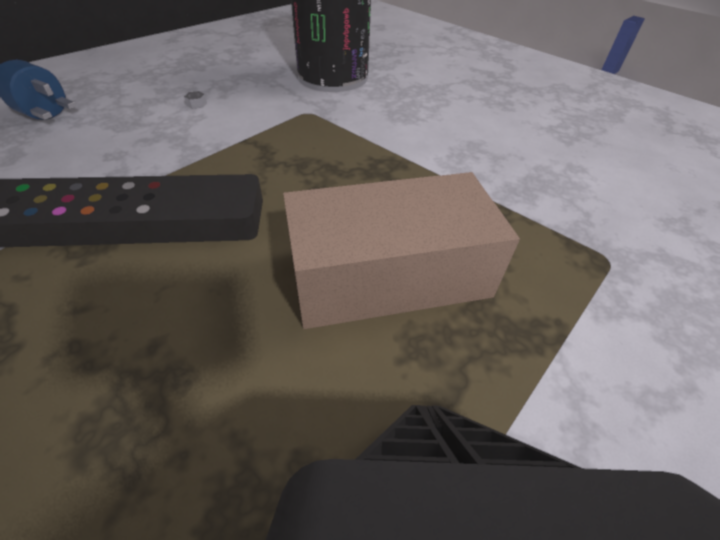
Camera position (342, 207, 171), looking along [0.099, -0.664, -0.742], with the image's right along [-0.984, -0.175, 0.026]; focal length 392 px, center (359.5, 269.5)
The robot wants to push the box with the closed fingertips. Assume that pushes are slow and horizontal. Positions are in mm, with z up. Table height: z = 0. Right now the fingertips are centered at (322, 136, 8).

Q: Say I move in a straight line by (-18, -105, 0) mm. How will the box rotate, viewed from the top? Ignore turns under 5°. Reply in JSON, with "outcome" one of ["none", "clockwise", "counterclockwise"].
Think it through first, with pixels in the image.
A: The push goes from (425, 415) to (466, 249).
In the image, it goes mostly up.
The center of mass is at (392, 246). Projected to the push's height, it's at (389, 264).
The push's line passes right of the center of mass.
Pushing up, right of the center of mass, turns it counterclockwise.
Answer: {"outcome": "counterclockwise"}

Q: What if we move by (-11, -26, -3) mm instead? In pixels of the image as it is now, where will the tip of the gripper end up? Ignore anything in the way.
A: (452, 367)

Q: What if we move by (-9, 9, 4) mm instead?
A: (448, 436)

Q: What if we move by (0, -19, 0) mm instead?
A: (428, 374)

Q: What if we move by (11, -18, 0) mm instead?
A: (404, 373)
